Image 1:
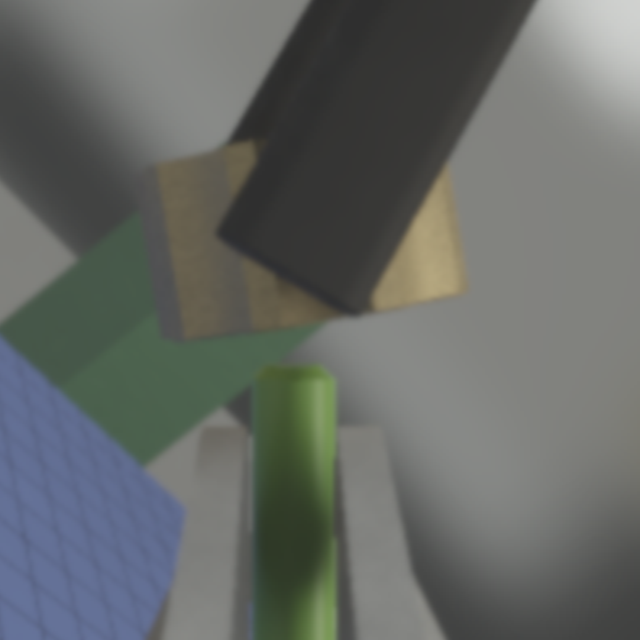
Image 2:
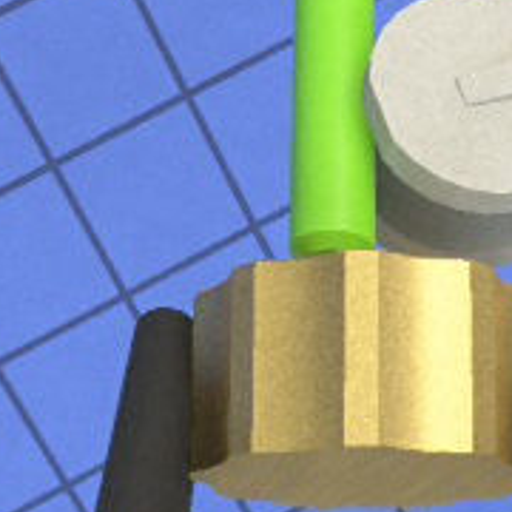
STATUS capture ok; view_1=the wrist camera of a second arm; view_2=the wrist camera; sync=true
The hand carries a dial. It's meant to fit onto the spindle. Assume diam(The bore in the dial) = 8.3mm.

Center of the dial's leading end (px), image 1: [316, 315]
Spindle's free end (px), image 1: [293, 364]
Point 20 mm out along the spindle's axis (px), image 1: [293, 162]
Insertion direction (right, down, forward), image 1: [0.00, 1.00, -0.02]
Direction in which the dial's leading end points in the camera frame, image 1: [0.16, 0.99, 0.01]
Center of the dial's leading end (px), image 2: [364, 303]
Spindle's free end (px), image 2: [332, 263]
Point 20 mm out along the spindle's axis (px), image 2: [330, 466]
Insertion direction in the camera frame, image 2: [0.00, -0.92, 0.39]
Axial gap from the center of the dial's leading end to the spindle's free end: 5 mm
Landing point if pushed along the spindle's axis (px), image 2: [364, 254]
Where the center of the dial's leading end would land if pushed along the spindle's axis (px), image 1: [316, 366]
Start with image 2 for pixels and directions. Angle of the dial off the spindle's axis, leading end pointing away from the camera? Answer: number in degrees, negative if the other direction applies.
-9.7
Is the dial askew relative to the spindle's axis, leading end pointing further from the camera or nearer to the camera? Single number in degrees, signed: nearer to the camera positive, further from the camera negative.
9.7
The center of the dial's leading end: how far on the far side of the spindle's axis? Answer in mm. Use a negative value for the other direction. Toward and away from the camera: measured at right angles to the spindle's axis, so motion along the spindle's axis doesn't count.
-2
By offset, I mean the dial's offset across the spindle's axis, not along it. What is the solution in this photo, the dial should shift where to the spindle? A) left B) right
A
